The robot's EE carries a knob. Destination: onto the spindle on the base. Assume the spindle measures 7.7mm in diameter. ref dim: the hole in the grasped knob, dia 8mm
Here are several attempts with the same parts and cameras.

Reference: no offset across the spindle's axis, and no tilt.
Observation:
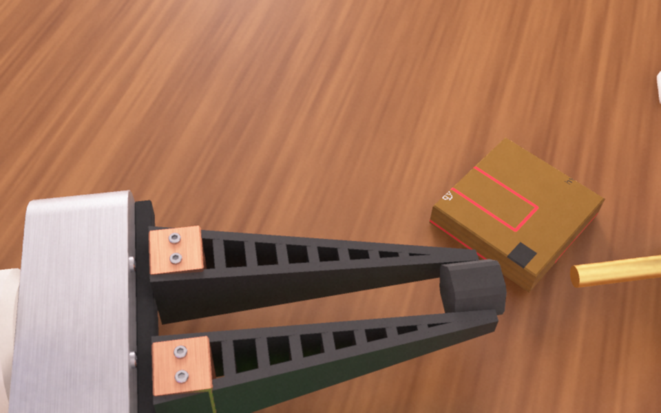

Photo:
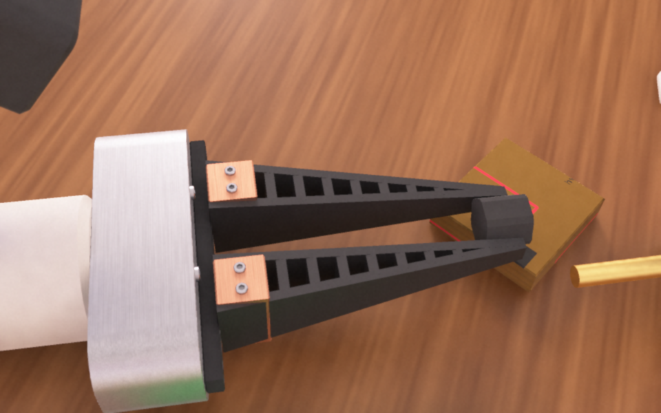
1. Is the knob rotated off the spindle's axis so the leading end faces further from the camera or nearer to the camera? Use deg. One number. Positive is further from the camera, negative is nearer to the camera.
-0.2

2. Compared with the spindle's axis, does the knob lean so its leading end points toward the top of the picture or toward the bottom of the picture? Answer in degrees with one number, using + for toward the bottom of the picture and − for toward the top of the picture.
0.4

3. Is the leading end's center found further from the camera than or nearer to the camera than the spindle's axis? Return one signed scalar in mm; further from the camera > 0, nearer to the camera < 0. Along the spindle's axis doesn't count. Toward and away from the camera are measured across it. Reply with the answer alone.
20

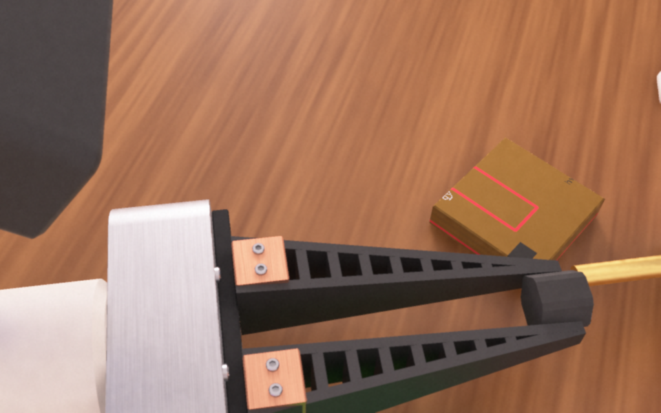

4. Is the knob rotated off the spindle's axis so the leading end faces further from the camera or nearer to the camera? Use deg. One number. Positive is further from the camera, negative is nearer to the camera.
-0.1

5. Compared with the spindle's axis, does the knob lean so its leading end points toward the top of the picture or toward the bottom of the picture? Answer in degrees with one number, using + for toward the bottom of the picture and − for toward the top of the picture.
0.2

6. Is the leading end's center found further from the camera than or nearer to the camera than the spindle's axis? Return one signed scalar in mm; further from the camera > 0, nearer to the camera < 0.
-5

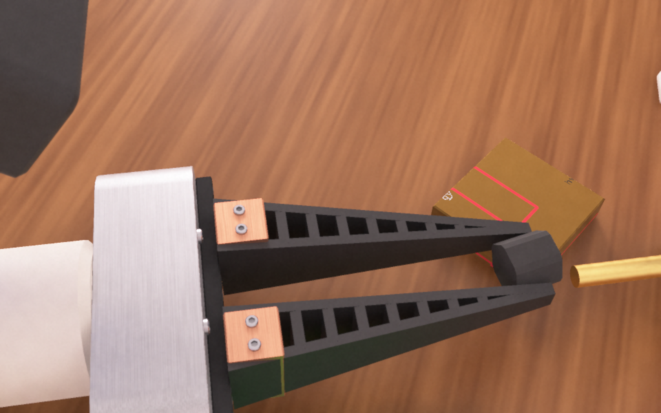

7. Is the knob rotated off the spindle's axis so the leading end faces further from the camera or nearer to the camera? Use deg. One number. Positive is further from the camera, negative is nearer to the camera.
2.2

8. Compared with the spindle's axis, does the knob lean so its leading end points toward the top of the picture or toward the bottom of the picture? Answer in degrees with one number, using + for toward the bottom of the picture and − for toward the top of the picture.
-10.6

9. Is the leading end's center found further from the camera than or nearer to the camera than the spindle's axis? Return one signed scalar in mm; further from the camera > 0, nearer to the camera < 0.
5

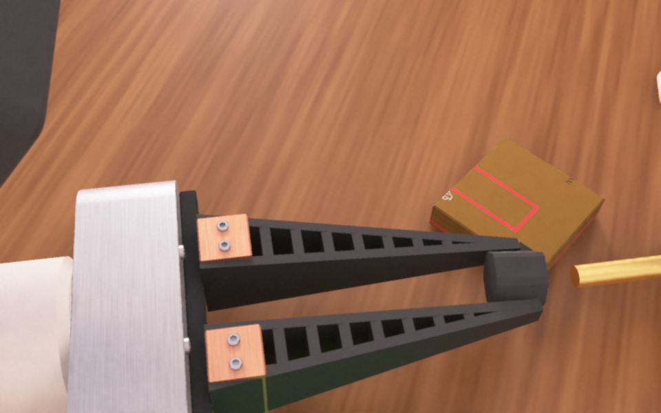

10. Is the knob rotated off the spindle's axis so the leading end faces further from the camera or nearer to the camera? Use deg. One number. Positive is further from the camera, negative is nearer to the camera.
-3.8

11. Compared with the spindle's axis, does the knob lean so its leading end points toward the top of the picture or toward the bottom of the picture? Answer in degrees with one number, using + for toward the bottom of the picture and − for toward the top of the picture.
5.5

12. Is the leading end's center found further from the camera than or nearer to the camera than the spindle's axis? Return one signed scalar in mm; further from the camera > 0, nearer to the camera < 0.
1

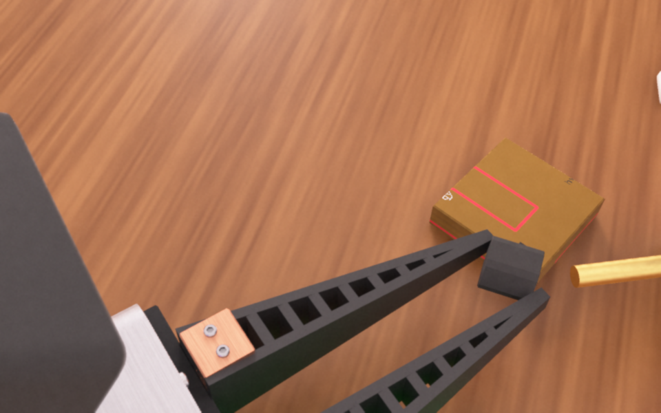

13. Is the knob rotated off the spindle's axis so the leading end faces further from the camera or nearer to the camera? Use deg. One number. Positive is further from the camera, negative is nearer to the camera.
-13.2

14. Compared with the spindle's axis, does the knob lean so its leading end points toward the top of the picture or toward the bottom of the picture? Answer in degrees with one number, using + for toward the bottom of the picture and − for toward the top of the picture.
25.1

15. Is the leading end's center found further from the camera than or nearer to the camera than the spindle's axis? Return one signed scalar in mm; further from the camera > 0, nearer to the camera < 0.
-3

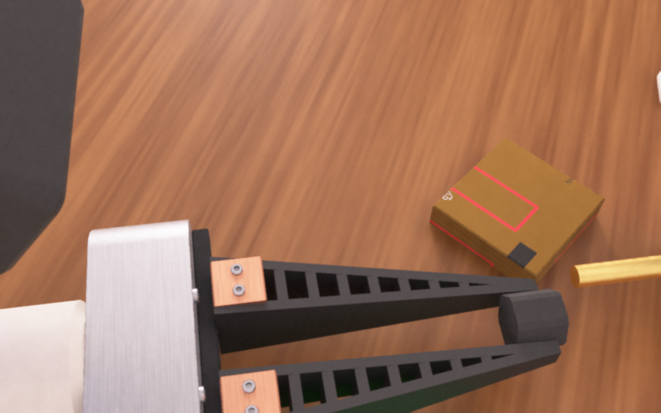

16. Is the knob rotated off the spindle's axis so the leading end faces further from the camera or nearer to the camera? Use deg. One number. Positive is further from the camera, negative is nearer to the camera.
0.0

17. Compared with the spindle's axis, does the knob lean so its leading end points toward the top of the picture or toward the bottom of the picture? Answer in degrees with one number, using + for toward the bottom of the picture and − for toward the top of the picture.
0.0

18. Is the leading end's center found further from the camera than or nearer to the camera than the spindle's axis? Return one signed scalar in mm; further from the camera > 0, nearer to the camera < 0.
-1

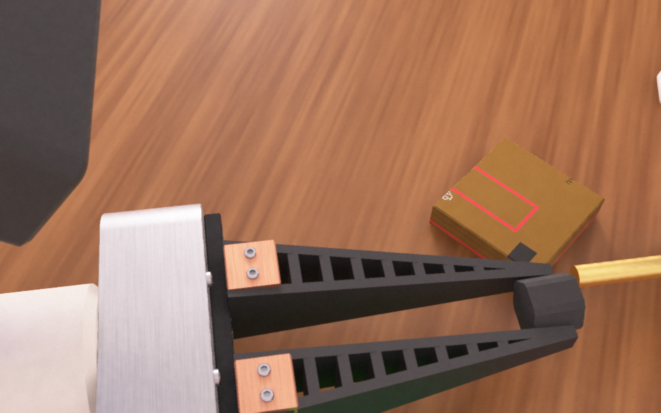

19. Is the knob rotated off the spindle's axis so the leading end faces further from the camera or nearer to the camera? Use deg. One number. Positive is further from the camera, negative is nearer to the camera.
-0.5

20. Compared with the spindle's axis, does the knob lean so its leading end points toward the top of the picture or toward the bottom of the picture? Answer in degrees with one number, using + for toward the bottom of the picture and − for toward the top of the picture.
-2.7

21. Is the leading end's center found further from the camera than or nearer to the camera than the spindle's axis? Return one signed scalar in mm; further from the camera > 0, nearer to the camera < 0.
-5
